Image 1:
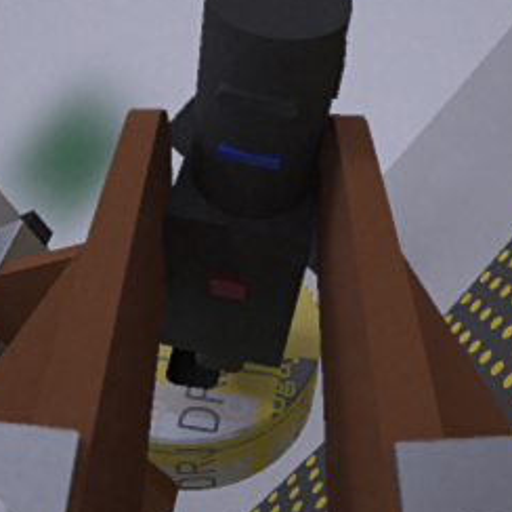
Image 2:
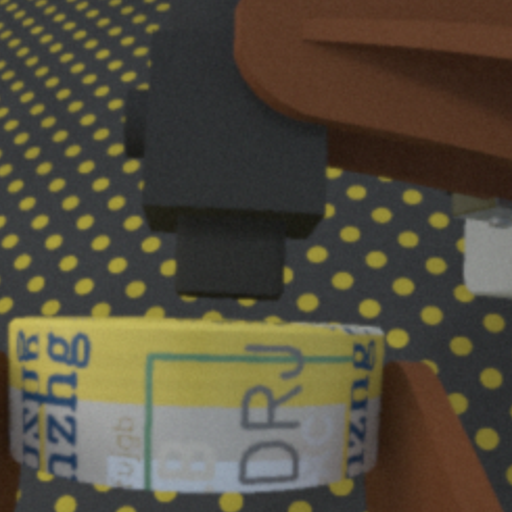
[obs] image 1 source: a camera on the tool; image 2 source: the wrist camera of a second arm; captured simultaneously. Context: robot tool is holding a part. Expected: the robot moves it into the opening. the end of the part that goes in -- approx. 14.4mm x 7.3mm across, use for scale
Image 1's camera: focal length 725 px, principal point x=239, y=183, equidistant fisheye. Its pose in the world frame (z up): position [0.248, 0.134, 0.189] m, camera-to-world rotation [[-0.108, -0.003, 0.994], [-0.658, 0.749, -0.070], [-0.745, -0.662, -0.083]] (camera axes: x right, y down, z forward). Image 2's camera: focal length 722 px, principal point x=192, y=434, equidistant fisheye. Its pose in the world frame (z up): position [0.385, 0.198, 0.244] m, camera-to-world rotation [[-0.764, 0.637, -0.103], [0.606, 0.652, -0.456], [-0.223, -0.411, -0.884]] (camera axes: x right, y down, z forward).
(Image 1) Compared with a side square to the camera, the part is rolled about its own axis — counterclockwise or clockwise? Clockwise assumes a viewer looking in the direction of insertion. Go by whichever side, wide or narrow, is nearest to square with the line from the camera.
Clockwise

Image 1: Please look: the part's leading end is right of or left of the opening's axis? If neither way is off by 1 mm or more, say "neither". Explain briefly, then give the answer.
Tip at x=226, y=335, opening at x=199, y=348
Gap along the axis ≈ 3.3 mm
Pushed straight in, it lands at x=226, y=348
Its miss has a component of 26.8 px right
Scale that way ≈ 6.24 px/mm
Offset = 26.8 / 6.24 = 4.3 mm
Answer: Right

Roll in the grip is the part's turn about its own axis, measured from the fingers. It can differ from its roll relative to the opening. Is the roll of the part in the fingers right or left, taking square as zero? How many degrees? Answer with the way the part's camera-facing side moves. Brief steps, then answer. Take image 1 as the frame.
Across its tip, its midline runs from x=204, y=331 to x=247, y=340
Square in the fingers, that would run from x=204, y=333 to x=248, y=337
So it's rolled about 8° left
Answer: 8° left

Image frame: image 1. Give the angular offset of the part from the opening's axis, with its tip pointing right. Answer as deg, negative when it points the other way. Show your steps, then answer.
Tip at x=226, y=335
50 mm back along its center line: x=269, y=59
If it were straight, that would be at x=229, y=50
The difference has a component of 39.4 px right
At about 8.97 px/mm, that's 39.4 / 8.97 = 4.4 mm
Its back end leans asin(4.4 / 50) = 5° that way, so its tip points left
Answer: -5

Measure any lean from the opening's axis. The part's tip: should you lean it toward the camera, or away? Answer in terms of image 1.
toward

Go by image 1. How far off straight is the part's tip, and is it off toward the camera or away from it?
2°, away from the camera
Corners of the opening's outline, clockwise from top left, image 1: x=183, y=308, x=233, y=315, x=216, y=391, x=162, y=383
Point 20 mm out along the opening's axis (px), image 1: x=196, y=260
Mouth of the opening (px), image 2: x=234, y=321
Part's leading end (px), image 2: x=228, y=296
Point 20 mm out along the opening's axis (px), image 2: x=238, y=168
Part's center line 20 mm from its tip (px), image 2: x=233, y=154
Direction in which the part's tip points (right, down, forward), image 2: [-0.04, 1.00, 0.08]
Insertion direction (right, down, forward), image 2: [-0.03, 0.98, 0.17]
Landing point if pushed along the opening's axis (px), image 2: x=227, y=320
